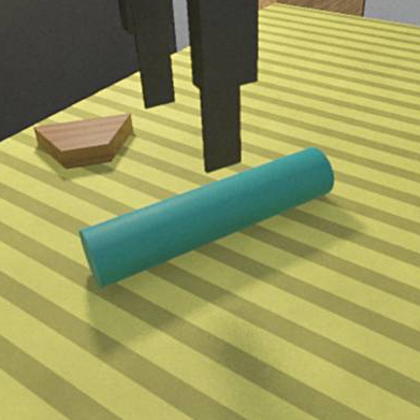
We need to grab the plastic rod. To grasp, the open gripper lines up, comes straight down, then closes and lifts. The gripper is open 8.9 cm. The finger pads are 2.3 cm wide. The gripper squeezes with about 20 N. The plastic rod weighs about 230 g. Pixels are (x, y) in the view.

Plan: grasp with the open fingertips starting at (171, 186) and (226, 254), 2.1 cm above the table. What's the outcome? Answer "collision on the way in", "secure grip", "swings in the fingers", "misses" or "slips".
secure grip
